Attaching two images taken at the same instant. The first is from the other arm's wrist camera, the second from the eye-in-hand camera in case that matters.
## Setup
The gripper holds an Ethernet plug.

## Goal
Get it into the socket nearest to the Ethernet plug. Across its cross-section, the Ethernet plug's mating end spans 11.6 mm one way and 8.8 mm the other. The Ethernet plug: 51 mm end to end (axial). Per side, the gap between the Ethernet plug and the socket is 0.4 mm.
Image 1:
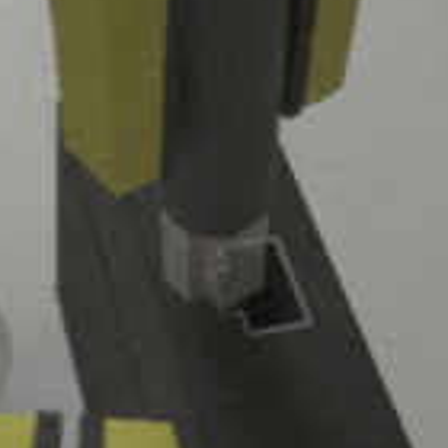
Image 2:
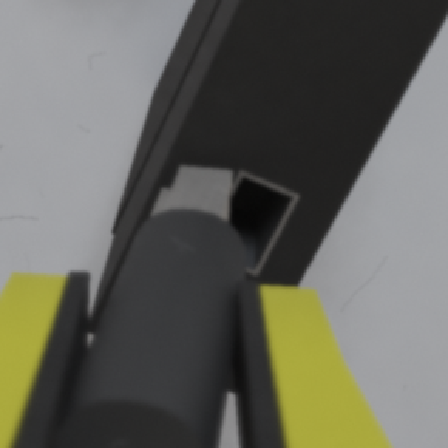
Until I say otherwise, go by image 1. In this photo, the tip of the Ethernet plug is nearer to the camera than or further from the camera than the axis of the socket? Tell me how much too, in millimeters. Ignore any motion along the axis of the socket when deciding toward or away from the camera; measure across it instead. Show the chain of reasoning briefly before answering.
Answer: Image 1: leading end at [212, 269], socket at [263, 285]
Image 2: leading end at [204, 210], socket at [248, 223]
Let g be the gap along the axis, d the offset away from image 1's camera, and s the offset to the right in image 1
s ≈ -6.5 mm
In image 1 it looks 0.1 mm out along the axis: 0.55 g + 0.83 d + 0.03 s = 0.1
In image 2 it looks -1.4 mm out along the axis: 0.49 g - 0.55 d + 0.67 s = -1.4
Solving: g = 3.7 mm, d = -2.1 mm
=> 2.1 mm nearer
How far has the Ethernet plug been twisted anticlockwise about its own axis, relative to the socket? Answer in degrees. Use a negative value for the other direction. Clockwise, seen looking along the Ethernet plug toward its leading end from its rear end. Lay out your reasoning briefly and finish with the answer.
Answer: Across its leading end, its midline runs from [183, 287] to [240, 252]
Matched to the socket, that would run from [178, 277] to [246, 261]
So it's rolled about 21° anticlockwise
=> 21
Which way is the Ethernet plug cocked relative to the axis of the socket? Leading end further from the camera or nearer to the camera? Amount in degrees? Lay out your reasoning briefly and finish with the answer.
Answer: Leading end at [212, 269]
30 mm back along its center line: [213, 101]
If it were straight, that would be at [243, 112]
The difference has a component of 5.1 px further from the camera
At about 7.18 px/mm, that's 5.1 / 7.18 = 0.7 mm
Its rear end leans asin(0.7 / 30) = 1° that way, so its leading end points nearer to the camera
=> 1° nearer
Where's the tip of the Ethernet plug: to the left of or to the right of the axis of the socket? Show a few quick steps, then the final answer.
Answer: Leading end at [212, 269], socket at [263, 285]
Gap along the axis ≈ 3.8 mm
Pushed straight in, it lands at [209, 285]
Its miss has a component of 52.3 px to the left
Scale that way ≈ 8.02 px/mm
Offset = 52.3 / 8.02 = 6.5 mm
=> left
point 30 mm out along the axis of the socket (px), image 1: [302, 134]
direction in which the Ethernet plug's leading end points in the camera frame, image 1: [0.09, 0.68, 0.73]
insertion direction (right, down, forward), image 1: [-0.01, 0.64, 0.77]
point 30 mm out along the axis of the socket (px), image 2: [242, 370]
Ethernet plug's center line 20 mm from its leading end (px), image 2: [183, 283]
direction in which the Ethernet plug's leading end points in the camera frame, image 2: [0.16, -0.22, 0.96]
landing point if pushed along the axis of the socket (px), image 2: [205, 196]
